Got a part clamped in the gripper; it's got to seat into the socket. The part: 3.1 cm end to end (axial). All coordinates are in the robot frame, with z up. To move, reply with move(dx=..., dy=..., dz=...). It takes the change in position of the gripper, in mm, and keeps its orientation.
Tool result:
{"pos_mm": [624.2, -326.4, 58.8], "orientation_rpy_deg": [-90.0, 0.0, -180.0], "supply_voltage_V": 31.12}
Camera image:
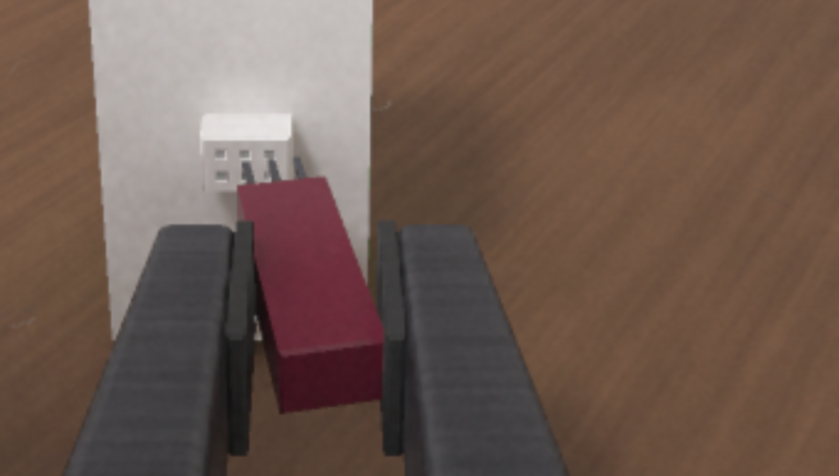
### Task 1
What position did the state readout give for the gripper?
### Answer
[624.2, -326.4, 58.8]
